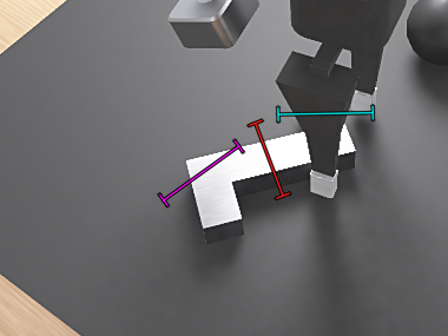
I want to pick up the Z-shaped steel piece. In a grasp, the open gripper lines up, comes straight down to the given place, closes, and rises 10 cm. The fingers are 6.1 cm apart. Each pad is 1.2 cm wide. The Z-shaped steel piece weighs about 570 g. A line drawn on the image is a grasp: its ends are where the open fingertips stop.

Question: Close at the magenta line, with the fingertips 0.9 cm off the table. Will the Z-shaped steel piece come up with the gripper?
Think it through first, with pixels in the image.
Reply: Open fingertips: [163, 200] and [238, 146]
Way in: clear.
The fingers overlap it by 1.0 cm from their tips.
They meet a corner or a slope.
That's too steep for friction to hold.
Answer: No
